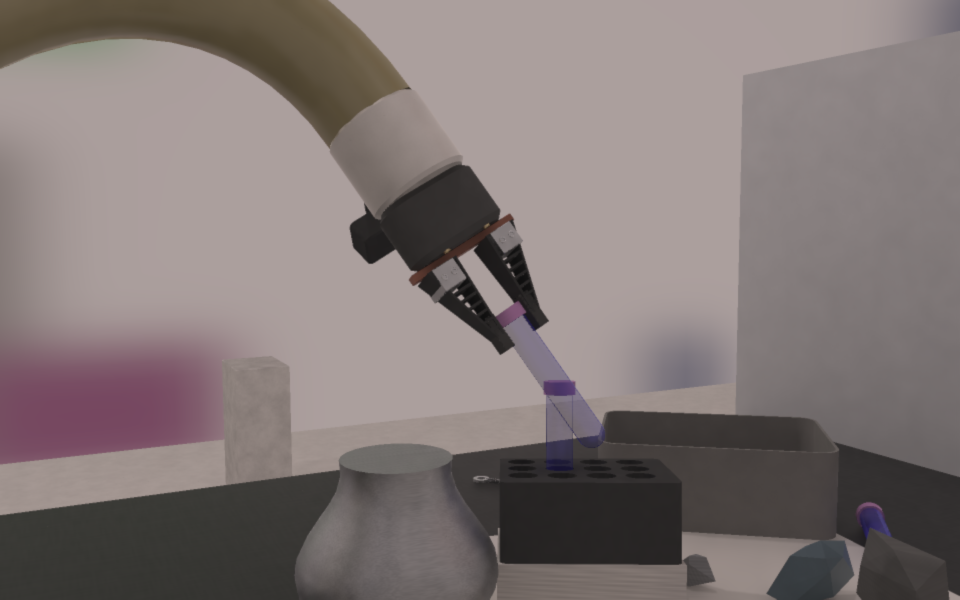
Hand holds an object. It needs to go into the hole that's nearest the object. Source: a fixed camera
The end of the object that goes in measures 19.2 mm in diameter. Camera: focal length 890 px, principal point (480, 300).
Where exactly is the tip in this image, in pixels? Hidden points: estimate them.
(599, 445)
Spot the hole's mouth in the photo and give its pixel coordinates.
(601, 475)
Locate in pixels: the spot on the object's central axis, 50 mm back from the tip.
(557, 385)
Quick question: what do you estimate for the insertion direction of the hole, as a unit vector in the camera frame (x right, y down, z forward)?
[0.00, 1.00, -0.01]
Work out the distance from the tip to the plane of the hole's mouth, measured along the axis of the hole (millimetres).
21 mm
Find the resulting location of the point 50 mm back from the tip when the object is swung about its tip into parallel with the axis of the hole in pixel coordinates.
(598, 372)
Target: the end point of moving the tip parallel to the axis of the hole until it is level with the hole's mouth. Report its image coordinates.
(599, 476)
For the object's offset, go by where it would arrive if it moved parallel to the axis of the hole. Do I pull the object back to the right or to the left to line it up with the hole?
right
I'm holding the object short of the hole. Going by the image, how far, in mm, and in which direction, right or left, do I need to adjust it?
1 mm, right
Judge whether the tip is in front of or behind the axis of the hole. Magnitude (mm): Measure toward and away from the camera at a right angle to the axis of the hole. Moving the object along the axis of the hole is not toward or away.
Hard to tell from this view: probably between 7 mm in front and 9 mm behind. I'd look again from closer, or from another side.
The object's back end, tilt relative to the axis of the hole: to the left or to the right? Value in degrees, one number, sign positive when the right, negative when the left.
-35
